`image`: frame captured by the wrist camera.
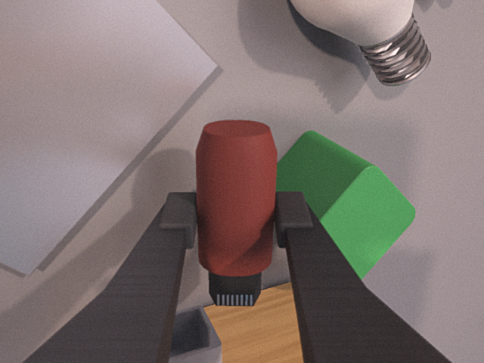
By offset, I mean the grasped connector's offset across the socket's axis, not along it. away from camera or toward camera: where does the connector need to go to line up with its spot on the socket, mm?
toward camera, 5.4 mm

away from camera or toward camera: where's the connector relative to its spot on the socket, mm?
away from camera, 5.4 mm

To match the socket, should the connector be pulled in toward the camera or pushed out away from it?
Pulled in

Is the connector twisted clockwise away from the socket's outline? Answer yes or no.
Yes

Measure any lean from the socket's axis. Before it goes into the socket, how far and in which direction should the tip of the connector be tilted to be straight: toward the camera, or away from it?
3° away from the camera

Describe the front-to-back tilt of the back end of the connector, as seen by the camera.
Leaning away from the camera

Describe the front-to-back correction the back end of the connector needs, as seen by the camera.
Leaning toward the camera

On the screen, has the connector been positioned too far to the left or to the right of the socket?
It has been positioned too far to the right.

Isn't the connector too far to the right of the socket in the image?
Yes

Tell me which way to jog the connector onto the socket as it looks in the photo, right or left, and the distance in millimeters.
Left, 15.7 millimeters
